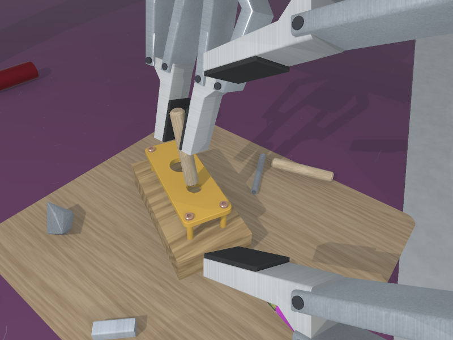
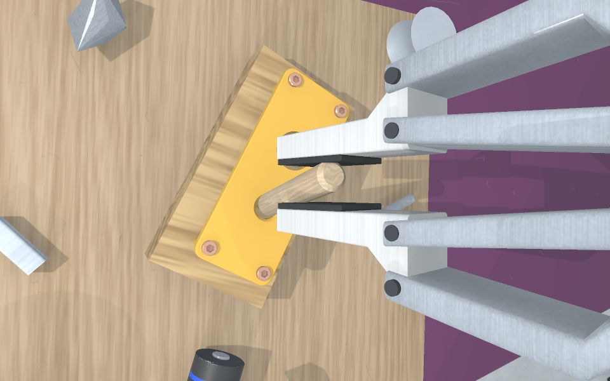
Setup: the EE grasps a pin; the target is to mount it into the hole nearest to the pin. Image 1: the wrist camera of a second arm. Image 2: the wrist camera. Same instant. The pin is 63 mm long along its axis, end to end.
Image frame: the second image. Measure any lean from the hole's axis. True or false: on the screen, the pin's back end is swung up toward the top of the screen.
True
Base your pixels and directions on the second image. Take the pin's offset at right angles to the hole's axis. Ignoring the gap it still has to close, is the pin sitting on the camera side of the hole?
Yes
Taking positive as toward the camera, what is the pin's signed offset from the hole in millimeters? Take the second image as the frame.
+1 mm
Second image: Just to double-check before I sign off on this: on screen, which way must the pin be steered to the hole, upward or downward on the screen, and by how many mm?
Downward, 1 mm
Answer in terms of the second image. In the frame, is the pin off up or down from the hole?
up
